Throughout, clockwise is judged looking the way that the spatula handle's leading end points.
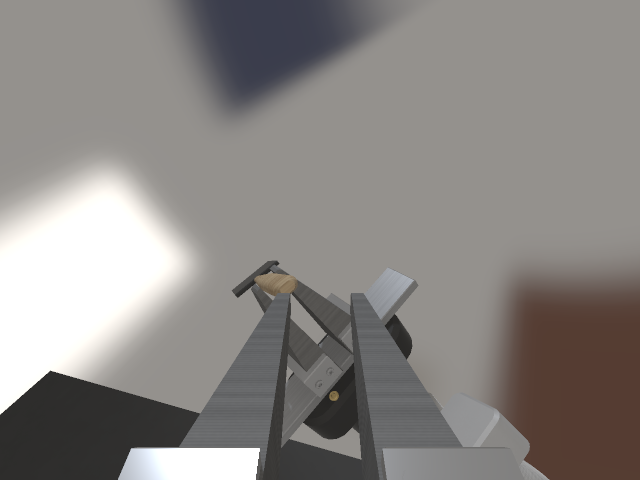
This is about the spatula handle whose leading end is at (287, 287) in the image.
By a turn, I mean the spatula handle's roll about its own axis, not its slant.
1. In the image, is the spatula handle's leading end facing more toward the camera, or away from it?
Toward
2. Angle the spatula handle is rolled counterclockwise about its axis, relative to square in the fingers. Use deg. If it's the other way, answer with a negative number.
7
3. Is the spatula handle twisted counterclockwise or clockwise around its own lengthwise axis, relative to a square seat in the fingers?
Counterclockwise
